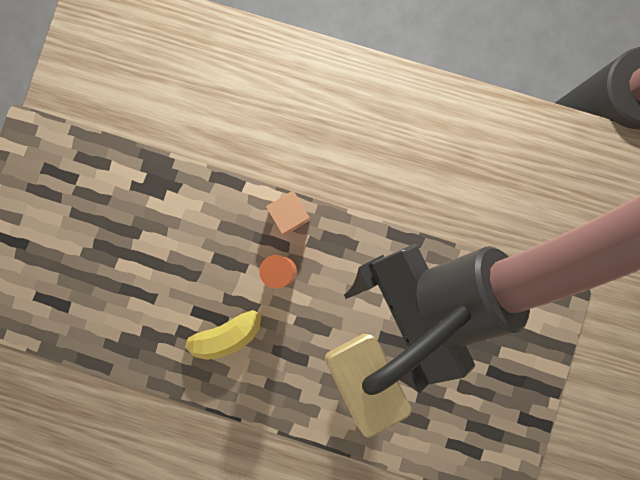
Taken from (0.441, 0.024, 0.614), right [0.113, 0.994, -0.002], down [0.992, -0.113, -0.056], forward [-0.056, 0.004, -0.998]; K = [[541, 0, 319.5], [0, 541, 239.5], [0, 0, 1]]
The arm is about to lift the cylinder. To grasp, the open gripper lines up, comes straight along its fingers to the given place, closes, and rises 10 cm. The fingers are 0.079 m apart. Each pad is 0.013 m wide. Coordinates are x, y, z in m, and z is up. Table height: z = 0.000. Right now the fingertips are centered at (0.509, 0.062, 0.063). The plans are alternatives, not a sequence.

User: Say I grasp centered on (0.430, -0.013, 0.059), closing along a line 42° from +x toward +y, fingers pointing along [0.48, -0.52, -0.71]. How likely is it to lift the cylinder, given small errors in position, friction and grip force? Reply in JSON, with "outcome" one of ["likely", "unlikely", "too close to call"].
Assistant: {"outcome": "too close to call"}

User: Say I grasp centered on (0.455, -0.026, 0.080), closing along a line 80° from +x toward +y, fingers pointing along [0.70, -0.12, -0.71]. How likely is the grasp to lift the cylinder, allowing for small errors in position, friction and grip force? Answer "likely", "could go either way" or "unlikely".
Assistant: likely

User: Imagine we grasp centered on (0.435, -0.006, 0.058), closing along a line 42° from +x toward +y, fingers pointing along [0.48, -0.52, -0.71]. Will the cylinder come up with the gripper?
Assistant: No.

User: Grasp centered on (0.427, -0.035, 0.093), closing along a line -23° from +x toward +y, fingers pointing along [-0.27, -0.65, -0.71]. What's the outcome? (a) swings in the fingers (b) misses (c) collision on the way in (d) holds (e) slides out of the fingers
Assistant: e

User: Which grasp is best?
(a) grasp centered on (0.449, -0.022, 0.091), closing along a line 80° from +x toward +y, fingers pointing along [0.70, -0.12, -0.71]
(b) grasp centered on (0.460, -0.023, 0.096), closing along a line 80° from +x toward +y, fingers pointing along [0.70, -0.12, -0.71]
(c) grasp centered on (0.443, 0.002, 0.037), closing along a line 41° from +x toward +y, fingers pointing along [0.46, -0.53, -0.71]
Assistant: (a)

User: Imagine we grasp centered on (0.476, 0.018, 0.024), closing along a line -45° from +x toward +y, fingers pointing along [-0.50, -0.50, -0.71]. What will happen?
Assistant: The fingers miss it, and close on air.

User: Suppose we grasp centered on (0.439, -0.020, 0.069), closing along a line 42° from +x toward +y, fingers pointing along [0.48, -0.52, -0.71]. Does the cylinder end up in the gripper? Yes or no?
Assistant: Yes

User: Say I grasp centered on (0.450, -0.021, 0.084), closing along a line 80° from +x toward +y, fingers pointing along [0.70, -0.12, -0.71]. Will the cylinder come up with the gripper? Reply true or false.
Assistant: true

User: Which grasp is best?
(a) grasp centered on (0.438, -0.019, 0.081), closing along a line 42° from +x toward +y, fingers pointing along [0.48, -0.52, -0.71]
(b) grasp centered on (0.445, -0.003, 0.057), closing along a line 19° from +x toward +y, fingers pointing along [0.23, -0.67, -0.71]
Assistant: (a)

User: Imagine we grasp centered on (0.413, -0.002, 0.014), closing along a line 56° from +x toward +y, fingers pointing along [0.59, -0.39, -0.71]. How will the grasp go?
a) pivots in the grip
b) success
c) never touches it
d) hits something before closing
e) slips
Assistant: d
